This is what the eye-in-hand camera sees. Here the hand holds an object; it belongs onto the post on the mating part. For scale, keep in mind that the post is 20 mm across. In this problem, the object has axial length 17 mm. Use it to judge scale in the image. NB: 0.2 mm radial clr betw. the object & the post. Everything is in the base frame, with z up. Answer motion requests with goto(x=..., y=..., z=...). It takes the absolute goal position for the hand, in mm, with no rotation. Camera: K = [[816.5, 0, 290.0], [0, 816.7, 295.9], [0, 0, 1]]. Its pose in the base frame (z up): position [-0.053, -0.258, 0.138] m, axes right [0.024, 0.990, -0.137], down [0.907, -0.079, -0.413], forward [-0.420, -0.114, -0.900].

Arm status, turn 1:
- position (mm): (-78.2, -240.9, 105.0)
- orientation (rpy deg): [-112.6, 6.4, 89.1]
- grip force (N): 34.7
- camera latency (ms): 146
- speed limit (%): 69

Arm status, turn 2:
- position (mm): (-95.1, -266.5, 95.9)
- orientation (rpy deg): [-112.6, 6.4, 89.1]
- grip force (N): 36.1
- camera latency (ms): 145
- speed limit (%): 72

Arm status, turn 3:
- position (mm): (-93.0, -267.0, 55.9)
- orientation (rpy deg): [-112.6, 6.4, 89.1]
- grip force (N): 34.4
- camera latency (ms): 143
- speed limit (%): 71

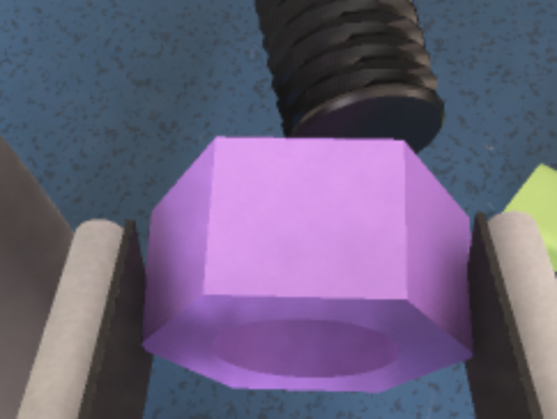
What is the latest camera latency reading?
143 ms
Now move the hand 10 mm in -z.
goto(x=-93.0, y=-267.0, z=45.9)
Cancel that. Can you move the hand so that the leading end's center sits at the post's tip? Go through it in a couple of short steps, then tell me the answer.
Now at (-93.0, -267.0, 55.9)
Move by (-9.1, 7.3, 0.4)
x: -93.0 - 9.1 = -102.1
y: -267.0 + 7.3 = -259.7
z: 55.9 + 0.4 = 56.3
=> goto(x=-102.1, y=-259.7, z=56.3)
